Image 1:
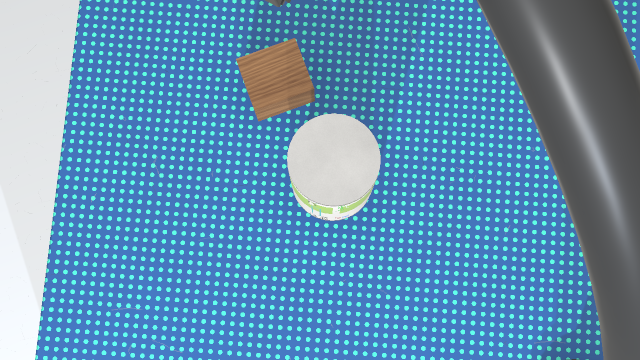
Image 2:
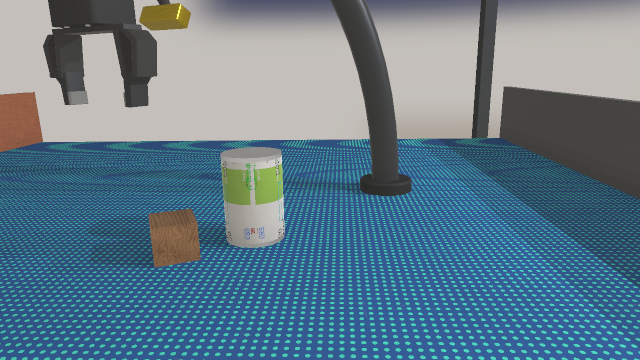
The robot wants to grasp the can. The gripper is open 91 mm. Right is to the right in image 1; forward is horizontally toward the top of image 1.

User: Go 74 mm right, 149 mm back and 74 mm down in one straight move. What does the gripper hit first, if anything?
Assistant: The can
